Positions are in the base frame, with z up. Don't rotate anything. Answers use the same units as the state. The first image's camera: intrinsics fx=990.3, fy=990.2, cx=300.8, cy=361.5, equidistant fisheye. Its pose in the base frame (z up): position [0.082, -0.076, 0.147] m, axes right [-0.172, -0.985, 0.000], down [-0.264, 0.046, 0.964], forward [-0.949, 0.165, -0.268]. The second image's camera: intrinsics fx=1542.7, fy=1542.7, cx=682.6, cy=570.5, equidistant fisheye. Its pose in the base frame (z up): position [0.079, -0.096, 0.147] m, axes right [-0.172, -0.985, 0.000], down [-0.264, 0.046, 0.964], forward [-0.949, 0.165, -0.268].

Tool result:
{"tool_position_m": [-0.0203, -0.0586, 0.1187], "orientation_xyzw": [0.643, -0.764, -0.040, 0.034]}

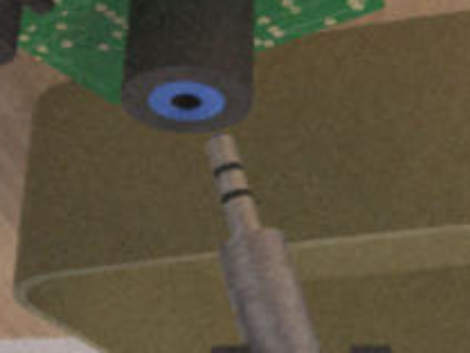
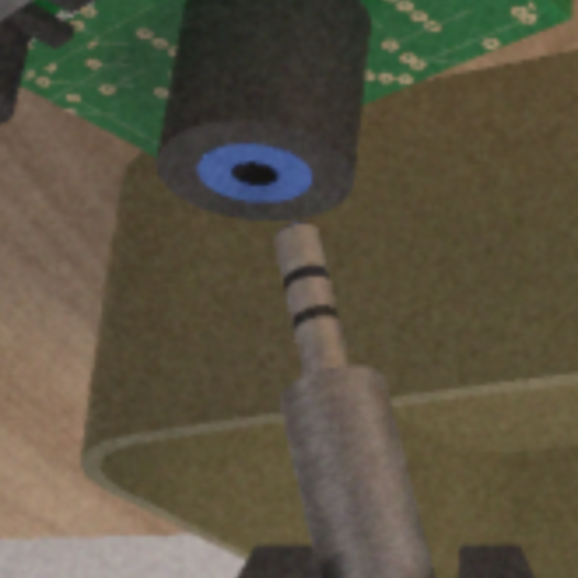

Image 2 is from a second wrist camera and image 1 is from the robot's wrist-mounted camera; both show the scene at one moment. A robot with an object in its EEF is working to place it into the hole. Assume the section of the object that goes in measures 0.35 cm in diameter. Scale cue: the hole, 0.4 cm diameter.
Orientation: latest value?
[0.643, -0.764, -0.040, 0.034]

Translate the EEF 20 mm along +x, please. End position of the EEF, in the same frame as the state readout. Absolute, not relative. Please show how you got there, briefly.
Now at [-0.0203, -0.0586, 0.1187]
Move by [0.0200, 0.0000, 0.0000]
x: -0.0203 + 0.0200 = -0.0003
y: -0.0586 + 0.0000 = -0.0586
z: 0.1187 + 0.0000 = 0.1187
So: [-0.0003, -0.0586, 0.1187]

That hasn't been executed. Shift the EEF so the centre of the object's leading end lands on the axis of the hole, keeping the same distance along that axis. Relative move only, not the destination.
[-0.0001, 0.0042, 0.0000]
